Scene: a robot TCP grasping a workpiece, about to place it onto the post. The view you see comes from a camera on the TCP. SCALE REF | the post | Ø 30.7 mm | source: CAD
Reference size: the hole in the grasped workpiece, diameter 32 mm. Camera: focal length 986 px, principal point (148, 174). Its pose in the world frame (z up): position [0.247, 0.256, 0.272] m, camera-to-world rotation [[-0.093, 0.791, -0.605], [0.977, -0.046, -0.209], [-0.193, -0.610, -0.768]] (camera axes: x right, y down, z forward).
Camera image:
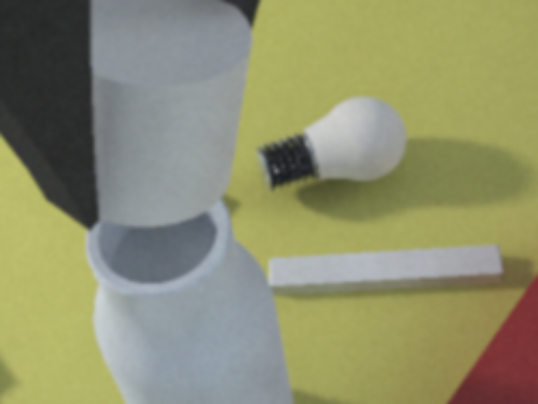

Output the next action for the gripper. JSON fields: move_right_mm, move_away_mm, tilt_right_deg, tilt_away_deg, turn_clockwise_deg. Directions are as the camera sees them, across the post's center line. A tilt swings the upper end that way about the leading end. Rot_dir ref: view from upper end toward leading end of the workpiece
{"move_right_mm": -0.6, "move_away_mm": 0.7, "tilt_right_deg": -17, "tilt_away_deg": -8, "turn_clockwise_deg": 0}
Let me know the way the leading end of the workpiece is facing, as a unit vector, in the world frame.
[0.23, -0.24, -0.94]
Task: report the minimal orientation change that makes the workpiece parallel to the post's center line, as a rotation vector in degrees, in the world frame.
[14, 13, 0]
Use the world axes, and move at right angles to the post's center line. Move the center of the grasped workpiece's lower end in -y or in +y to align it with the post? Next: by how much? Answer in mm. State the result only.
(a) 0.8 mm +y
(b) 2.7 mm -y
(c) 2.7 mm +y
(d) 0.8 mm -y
d
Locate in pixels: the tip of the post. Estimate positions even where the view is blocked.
(157, 231)
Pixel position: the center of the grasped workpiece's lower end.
(138, 164)
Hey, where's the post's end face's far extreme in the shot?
(140, 179)
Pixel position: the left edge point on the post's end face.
(89, 254)
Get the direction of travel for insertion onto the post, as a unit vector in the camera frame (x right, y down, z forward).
[0.19, 0.61, 0.77]
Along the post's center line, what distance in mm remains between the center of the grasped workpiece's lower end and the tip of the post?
23.1 mm
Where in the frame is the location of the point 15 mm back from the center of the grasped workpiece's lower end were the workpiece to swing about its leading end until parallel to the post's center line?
(121, 112)
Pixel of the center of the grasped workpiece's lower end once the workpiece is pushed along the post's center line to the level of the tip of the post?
(160, 233)
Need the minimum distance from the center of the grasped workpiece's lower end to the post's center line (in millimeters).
0.9
